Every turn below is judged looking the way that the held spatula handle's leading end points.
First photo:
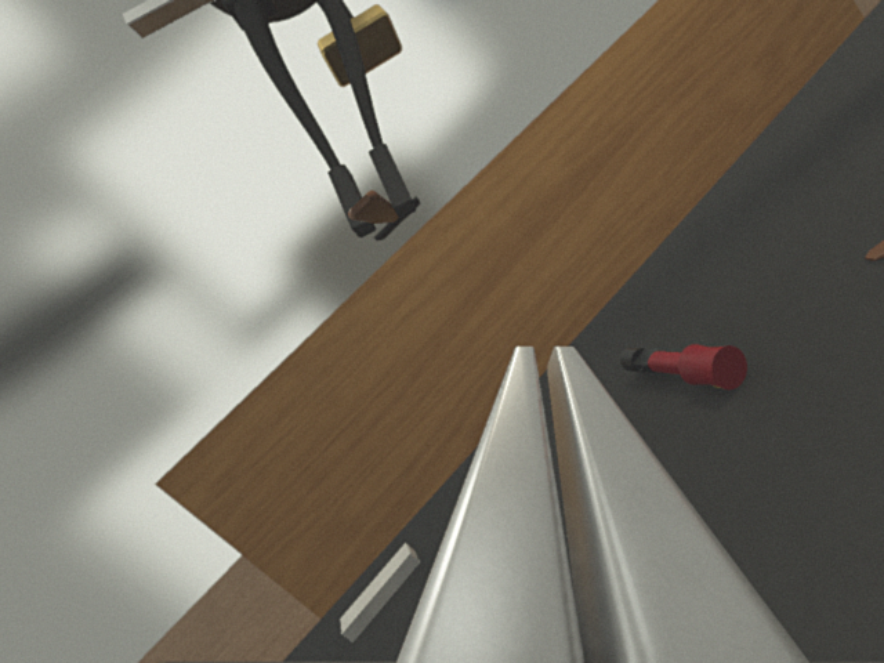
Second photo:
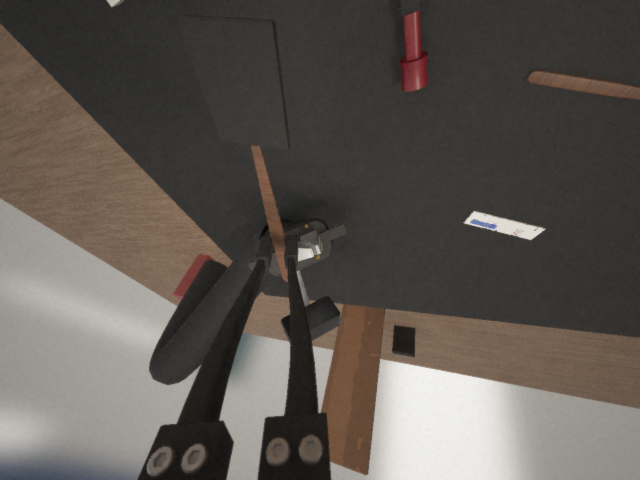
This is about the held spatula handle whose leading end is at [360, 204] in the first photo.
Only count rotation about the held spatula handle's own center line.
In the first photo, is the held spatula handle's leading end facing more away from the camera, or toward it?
toward
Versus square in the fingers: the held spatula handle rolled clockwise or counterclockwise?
clockwise
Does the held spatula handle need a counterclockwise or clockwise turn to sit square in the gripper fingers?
counterclockwise
